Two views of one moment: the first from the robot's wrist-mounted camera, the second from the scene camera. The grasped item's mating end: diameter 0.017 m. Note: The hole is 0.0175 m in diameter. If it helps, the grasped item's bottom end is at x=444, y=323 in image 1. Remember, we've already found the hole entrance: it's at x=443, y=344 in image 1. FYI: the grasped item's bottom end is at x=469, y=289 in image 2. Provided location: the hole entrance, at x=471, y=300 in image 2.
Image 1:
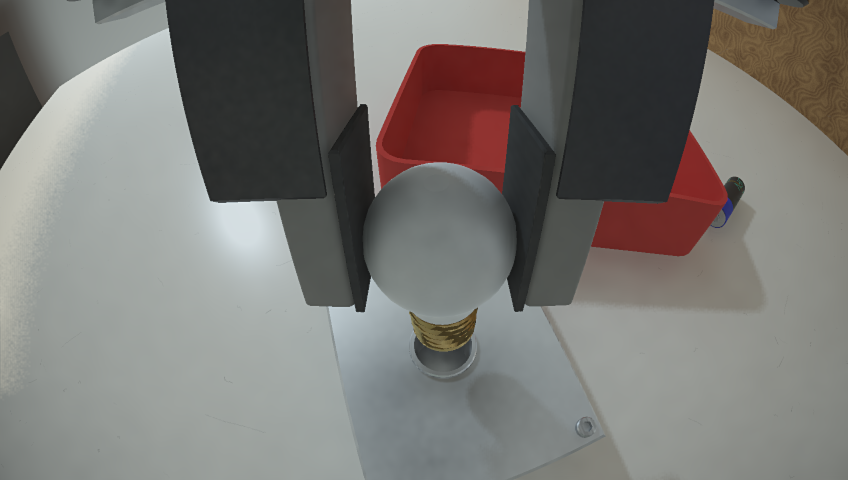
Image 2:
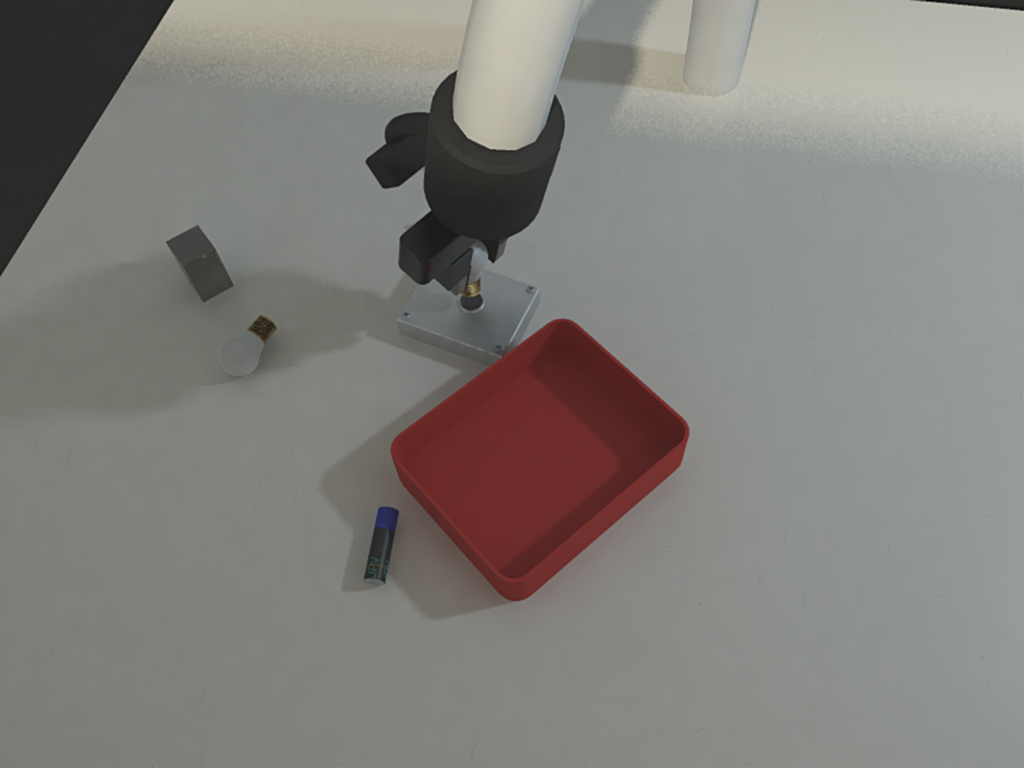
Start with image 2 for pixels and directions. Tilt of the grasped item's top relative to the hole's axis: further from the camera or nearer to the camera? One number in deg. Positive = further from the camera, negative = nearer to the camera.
2
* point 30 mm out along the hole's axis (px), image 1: x=447, y=294
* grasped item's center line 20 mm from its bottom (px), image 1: x=442, y=284
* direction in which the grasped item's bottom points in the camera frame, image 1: [0.05, 0.63, 0.77]
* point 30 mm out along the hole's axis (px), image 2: x=467, y=275
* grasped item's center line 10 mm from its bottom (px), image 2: x=469, y=280
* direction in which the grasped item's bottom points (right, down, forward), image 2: [0.00, 0.55, 0.84]
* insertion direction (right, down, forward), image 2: [0.04, 0.51, 0.86]
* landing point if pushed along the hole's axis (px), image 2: x=471, y=300
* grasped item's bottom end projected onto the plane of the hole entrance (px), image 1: x=442, y=344
